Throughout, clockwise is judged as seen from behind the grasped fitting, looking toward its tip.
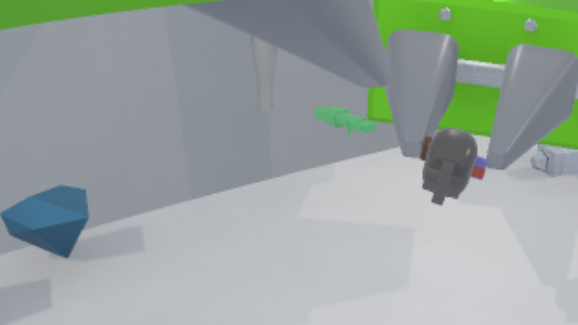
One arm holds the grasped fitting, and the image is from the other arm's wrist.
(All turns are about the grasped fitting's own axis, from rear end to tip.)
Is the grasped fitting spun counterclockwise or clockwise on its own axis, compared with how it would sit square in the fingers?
counterclockwise
